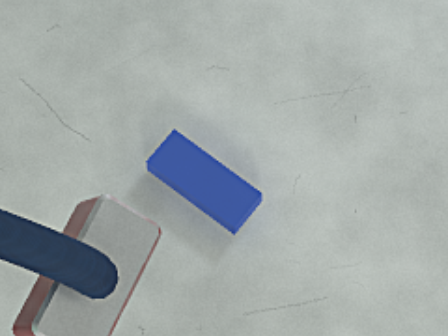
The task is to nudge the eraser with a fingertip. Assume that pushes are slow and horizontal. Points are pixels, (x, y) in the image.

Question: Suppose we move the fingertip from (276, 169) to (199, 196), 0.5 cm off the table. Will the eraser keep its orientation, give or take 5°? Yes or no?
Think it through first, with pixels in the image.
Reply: In the image, it goes mostly left.
The center of mass is at (204, 181).
The push's line passes below the center of mass.
Pushing left, below the center of mass, turns it clockwise.
Answer: No
